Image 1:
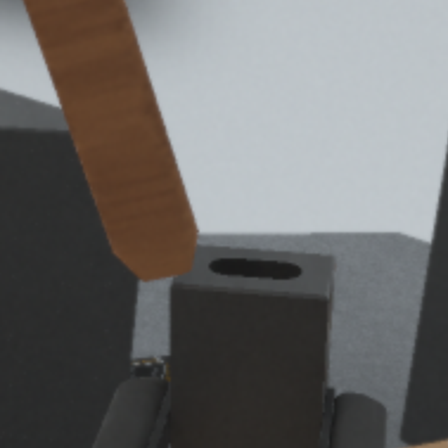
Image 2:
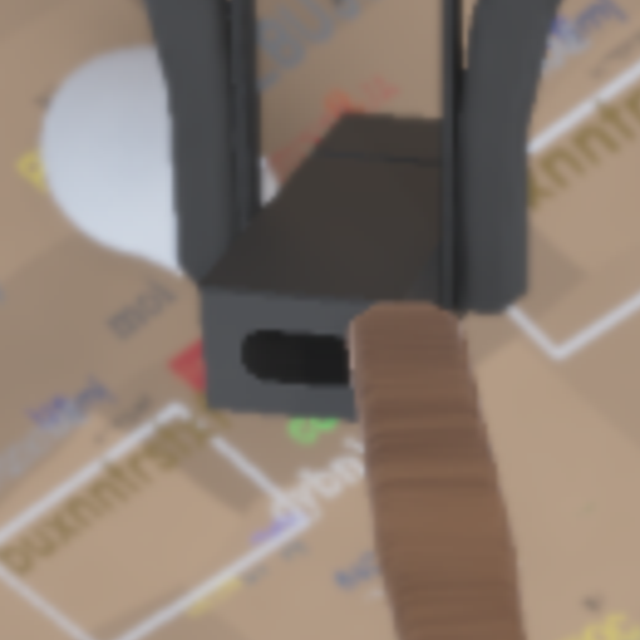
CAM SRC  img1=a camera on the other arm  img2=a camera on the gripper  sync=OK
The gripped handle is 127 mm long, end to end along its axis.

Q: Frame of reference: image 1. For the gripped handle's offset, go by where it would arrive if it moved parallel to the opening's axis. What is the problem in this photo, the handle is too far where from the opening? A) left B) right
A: A
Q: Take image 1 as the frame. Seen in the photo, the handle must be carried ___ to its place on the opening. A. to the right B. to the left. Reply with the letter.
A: A
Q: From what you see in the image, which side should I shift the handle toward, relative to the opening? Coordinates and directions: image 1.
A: The right
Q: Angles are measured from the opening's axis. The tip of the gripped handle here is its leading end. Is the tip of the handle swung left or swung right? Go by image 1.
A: It's swung right.
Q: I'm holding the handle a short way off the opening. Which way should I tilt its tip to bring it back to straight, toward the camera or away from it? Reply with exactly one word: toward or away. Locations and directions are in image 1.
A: away
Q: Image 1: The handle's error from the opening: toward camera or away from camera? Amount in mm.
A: Toward camera, 3.9 mm.
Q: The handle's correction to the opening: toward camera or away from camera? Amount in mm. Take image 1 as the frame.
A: Away from camera, 3.9 mm.
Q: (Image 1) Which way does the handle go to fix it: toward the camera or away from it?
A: Away from the camera, 3.9 mm.
